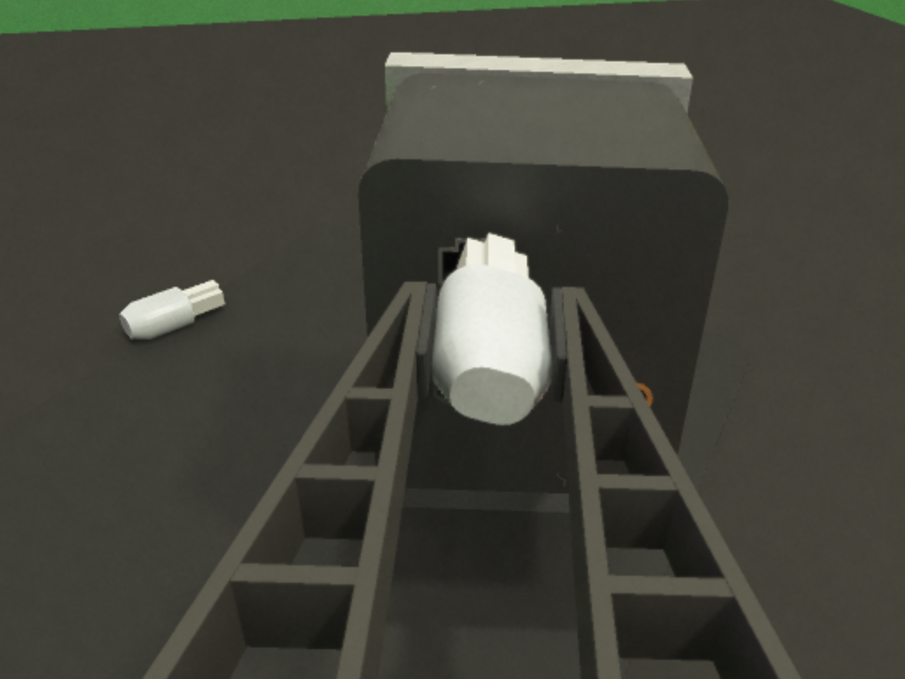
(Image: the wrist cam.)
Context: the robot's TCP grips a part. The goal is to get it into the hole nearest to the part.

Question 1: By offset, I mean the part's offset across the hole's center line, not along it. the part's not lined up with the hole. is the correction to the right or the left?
to the left
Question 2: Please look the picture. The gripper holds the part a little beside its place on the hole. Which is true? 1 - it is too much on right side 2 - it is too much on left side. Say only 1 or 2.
1
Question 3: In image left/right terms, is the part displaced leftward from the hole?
No
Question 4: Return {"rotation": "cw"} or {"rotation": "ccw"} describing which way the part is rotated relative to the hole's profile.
{"rotation": "cw"}
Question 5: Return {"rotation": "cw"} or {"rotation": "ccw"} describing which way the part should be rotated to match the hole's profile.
{"rotation": "ccw"}
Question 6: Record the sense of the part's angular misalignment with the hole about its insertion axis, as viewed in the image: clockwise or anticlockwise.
clockwise
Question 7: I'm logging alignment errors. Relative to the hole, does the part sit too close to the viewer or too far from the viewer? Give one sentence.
It sits too close to the viewer.
